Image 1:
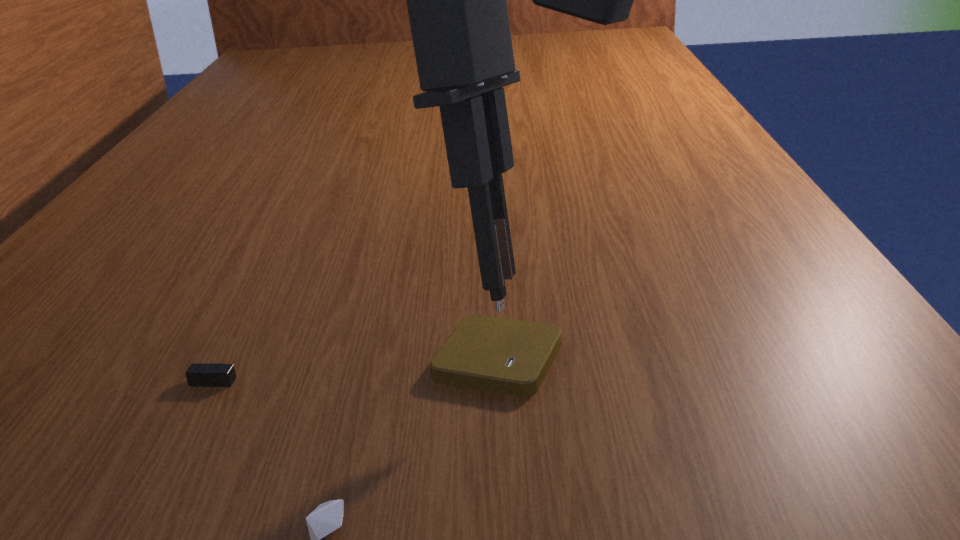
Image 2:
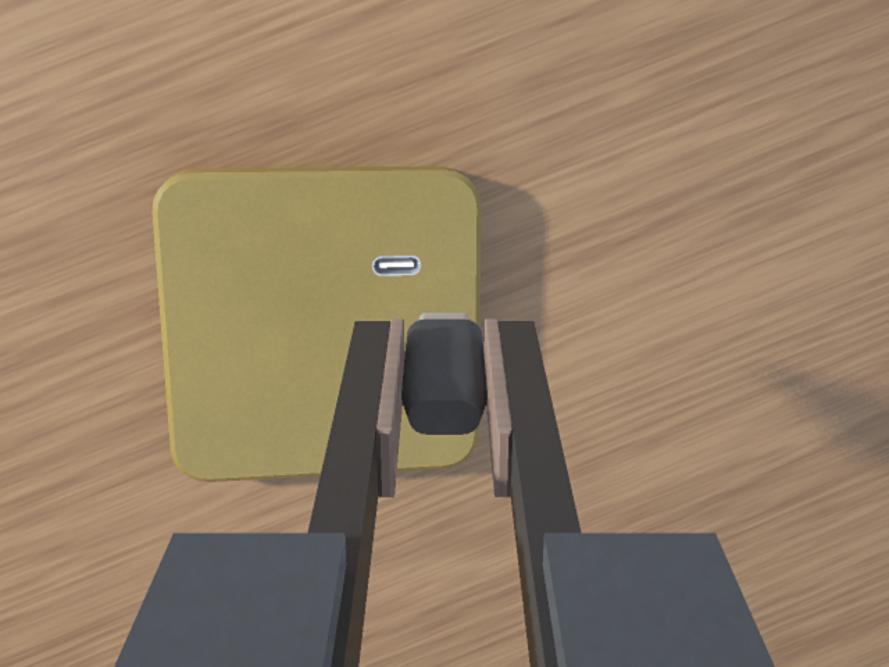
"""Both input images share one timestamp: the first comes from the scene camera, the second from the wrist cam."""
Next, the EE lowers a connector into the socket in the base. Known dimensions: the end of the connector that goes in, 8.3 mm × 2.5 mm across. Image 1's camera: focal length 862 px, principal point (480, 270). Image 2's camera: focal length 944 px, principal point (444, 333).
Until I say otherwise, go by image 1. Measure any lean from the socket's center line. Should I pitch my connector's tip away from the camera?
Yes.
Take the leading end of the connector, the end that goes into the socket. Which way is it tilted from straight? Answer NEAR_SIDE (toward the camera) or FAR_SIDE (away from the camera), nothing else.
NEAR_SIDE
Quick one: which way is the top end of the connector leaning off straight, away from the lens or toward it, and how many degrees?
Away from the lens, 11.2°
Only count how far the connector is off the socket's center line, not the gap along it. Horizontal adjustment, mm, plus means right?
4 mm
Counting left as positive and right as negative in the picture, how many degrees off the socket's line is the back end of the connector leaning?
5.0°
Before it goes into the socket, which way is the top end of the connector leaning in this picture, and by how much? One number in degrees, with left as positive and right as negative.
5.0°
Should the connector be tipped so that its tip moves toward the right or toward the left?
Its tip should move toward the left.
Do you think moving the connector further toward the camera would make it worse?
Yes
